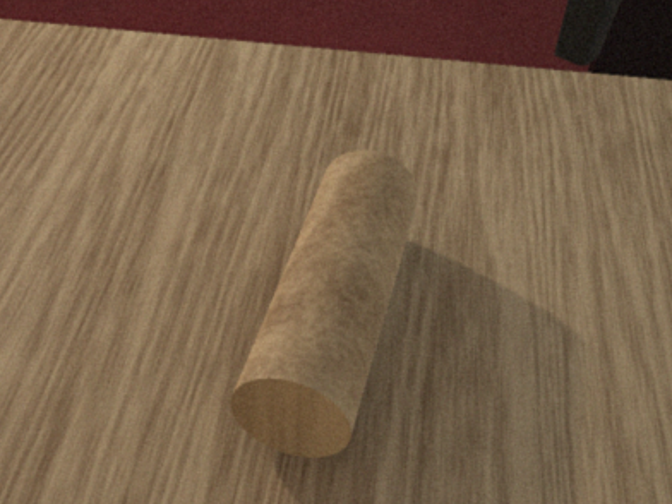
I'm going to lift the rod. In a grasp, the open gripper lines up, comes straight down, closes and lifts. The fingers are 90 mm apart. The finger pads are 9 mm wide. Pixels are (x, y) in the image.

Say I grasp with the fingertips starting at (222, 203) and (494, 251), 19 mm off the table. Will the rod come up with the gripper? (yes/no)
yes
